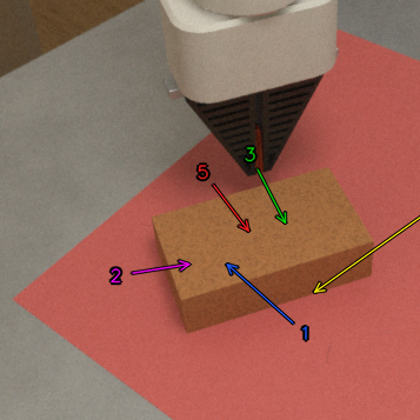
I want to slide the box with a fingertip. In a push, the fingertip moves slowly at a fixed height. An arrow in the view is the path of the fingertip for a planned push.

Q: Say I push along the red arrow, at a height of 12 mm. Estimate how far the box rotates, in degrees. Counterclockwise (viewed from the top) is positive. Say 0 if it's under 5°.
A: 0

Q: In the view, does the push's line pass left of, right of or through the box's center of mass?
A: Through it

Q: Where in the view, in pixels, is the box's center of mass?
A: (261, 246)

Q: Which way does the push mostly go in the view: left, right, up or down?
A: down

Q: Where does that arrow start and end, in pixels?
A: From (213, 184) to (248, 230)
